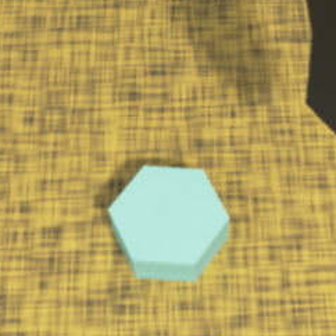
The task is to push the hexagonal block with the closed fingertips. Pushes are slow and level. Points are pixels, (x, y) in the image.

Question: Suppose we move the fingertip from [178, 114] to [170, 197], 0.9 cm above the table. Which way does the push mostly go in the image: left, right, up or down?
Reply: down

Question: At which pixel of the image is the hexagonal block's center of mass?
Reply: [169, 223]

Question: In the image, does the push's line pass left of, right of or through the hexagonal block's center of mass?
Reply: Through it

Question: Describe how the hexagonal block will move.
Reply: It slides along with almost no turn.
